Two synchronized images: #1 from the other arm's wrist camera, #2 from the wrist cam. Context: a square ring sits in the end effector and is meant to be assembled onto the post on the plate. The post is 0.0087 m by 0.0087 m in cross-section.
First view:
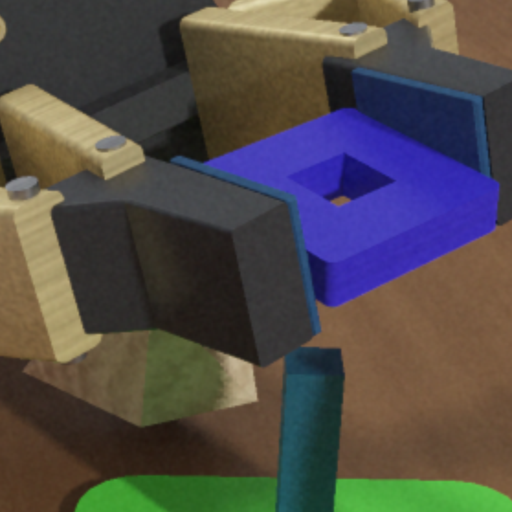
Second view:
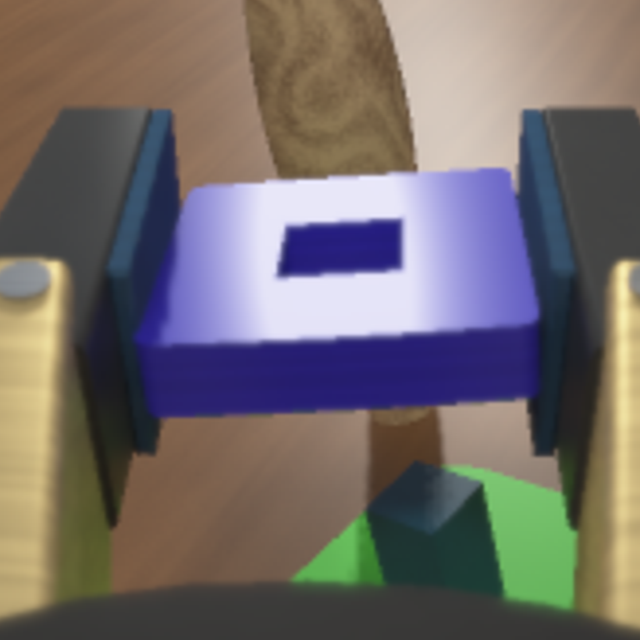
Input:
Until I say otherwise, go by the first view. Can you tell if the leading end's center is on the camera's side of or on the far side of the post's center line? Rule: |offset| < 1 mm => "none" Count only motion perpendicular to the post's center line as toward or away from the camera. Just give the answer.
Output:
Far side
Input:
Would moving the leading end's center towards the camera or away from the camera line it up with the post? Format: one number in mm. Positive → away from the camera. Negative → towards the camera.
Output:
-1.9
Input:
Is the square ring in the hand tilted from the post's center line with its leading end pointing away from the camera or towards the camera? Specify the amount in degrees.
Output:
Away, 7 degrees
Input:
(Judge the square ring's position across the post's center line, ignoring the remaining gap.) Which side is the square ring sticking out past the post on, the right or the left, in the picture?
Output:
right
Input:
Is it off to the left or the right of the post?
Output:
right
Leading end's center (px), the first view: (340, 222)
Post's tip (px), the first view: (314, 360)
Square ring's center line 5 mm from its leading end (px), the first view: (341, 192)
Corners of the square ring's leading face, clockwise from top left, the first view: (182, 216), (348, 148), (499, 229), (331, 311)
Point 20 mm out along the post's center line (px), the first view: (322, 241)
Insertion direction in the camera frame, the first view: [-0.06, 0.87, 0.50]
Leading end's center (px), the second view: (349, 317)
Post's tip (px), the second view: (423, 495)
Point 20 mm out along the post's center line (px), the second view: (385, 334)
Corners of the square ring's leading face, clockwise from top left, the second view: (200, 250), (512, 231), (542, 400), (145, 421)
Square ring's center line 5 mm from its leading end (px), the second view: (344, 269)
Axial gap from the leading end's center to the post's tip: 22.3 mm
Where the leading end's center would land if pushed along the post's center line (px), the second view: (394, 498)
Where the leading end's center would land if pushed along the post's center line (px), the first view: (330, 356)
